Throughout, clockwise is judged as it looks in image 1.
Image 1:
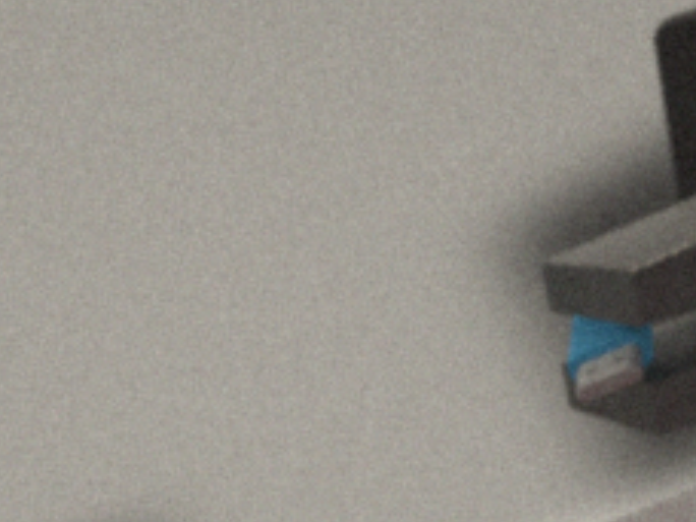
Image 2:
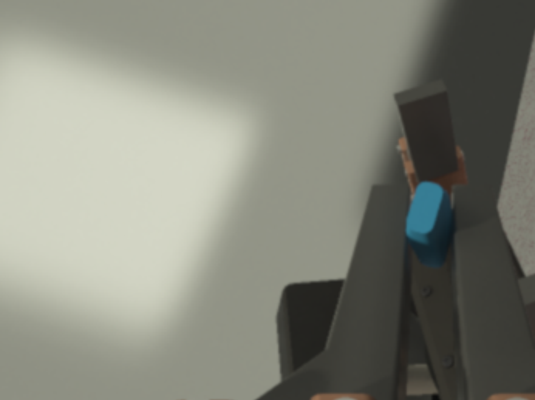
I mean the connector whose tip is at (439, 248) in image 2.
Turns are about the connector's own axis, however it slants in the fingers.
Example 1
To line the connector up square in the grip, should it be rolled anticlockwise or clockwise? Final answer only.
clockwise
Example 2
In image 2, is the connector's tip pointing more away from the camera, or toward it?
away
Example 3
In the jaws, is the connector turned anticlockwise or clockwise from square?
anticlockwise
